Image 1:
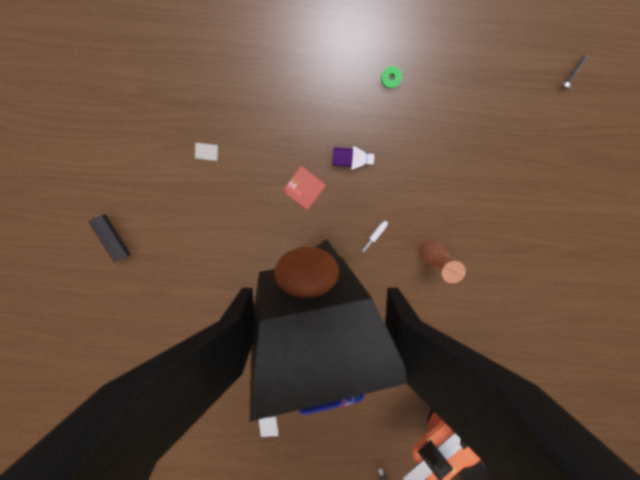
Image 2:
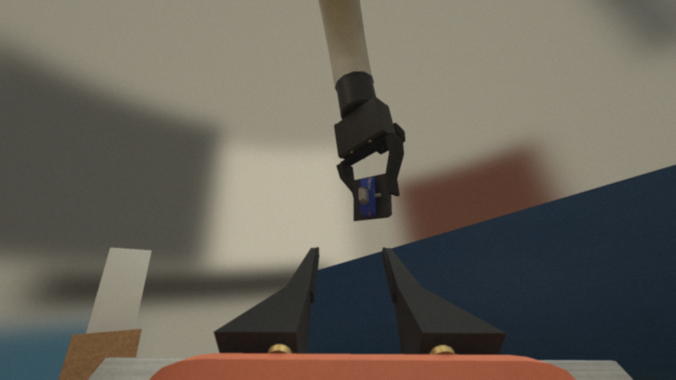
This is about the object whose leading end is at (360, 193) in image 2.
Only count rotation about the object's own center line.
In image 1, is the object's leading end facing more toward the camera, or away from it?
away

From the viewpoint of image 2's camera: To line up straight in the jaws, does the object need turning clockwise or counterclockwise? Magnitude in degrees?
11° counterclockwise

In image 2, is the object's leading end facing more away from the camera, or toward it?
toward

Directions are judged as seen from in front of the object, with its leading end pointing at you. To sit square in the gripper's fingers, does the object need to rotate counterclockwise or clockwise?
counterclockwise
